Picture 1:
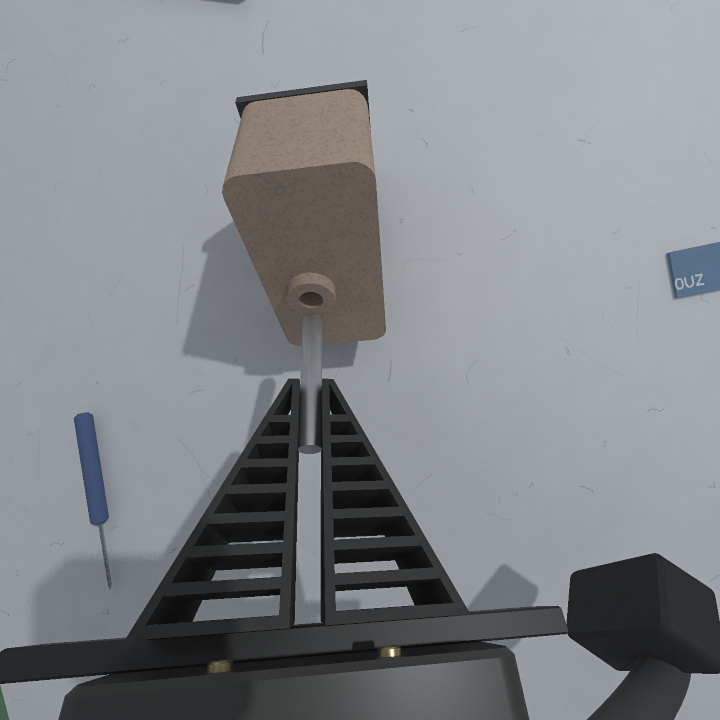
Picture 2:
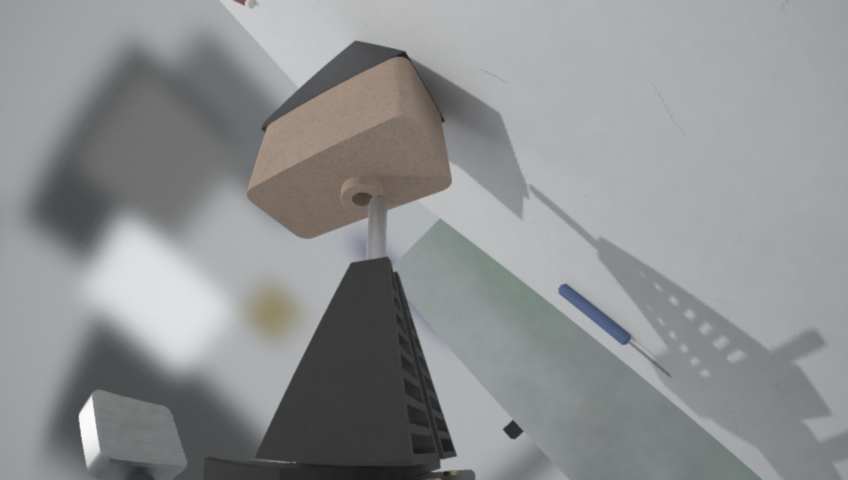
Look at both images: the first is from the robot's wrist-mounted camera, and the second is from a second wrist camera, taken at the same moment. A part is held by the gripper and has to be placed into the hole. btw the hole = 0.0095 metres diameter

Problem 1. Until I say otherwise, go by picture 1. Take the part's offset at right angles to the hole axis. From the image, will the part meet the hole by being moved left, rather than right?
Yes
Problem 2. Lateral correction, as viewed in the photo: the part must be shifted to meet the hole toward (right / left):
Left
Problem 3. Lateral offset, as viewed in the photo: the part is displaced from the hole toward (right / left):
Right
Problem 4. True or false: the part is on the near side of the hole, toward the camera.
False
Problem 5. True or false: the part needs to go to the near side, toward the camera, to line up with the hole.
True
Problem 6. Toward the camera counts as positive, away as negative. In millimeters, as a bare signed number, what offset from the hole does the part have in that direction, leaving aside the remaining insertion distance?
-8
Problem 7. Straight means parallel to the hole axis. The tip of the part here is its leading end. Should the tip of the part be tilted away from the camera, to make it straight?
No
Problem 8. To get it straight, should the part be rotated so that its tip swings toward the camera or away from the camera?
Toward the camera
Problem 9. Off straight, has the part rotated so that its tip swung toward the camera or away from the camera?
Away from the camera
